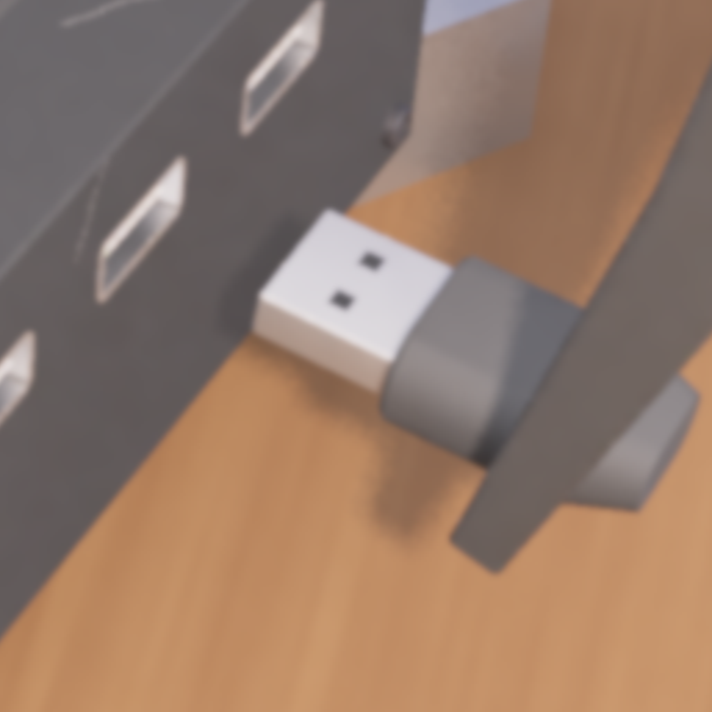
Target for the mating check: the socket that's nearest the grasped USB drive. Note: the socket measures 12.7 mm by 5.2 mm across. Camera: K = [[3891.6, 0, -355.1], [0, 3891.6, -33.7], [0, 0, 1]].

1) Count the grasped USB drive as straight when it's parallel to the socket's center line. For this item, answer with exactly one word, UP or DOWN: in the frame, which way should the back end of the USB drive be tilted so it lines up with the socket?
UP
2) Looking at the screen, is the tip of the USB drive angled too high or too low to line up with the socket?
Too high
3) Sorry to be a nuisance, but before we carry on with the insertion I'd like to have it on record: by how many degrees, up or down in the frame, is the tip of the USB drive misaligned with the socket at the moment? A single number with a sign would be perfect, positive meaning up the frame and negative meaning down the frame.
+3°
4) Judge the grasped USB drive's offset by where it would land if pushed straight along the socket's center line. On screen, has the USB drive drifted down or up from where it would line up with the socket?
Up
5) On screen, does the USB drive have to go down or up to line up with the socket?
Down
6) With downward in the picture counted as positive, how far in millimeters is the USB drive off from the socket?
-2 mm
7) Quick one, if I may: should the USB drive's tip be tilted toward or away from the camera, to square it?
Away
